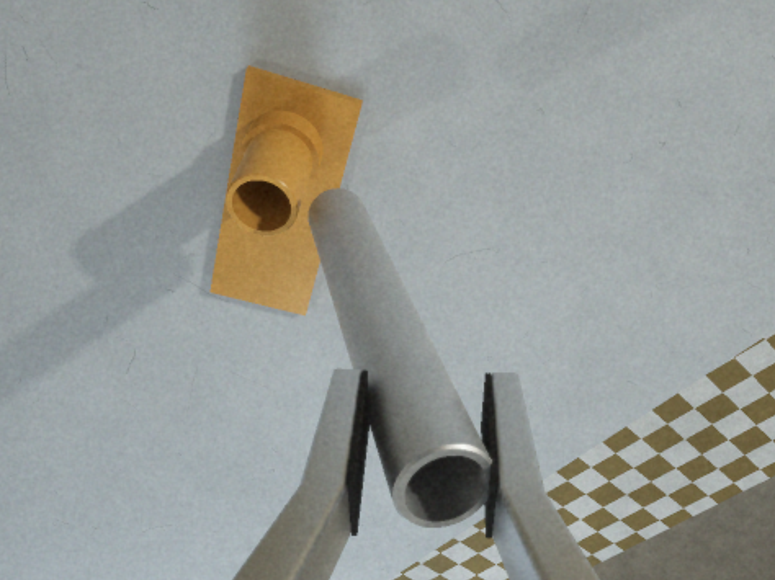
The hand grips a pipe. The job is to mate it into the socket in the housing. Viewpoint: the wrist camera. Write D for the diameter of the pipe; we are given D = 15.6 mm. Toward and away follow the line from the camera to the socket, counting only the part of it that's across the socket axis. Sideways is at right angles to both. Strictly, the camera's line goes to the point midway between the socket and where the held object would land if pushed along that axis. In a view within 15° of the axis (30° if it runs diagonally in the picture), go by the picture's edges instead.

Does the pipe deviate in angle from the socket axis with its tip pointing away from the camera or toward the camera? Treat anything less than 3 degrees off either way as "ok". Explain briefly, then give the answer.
Tip at (337,216)
50 mm back along its center line: (370,300)
If it were straight, that would be at (310,335)
The difference has a component of 43.8 px toward the camera
At about 3.62 px/mm, that's 43.8 / 3.62 = 12.1 mm
Its back end leans asin(12.1 / 50) = 14° that way, so its tip points away from the camera
So: away

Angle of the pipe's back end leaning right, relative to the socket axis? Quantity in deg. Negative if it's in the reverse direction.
11

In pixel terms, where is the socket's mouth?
(261,206)

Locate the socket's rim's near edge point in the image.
(268,181)

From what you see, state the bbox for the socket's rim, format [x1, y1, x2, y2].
[231, 180, 291, 231]

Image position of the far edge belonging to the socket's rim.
(255,229)

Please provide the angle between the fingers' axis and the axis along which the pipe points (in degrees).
18

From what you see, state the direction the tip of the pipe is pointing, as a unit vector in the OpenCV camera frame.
[-0.27, -0.46, 0.84]

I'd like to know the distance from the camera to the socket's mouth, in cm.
21.2 cm

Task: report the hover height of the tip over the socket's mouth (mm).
2.6

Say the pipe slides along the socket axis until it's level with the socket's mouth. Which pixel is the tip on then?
(338,211)
